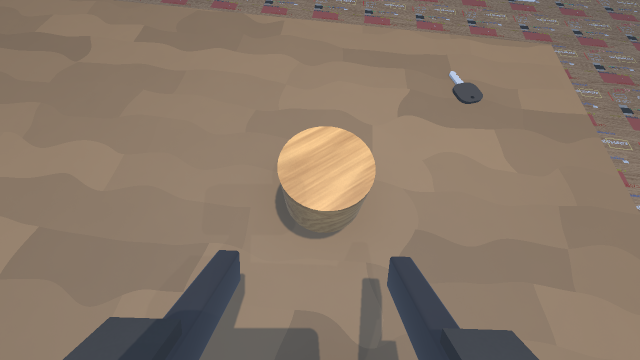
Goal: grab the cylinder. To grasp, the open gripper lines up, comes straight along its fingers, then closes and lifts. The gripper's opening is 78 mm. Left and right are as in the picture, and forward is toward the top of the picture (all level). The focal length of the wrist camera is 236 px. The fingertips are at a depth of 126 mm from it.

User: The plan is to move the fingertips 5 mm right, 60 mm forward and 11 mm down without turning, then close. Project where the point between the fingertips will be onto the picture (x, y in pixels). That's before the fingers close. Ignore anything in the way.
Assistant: (322, 177)

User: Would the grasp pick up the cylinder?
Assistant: Yes.

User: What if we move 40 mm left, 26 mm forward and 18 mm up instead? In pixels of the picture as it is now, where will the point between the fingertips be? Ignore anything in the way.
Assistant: (236, 208)

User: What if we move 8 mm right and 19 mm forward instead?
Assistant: (328, 231)
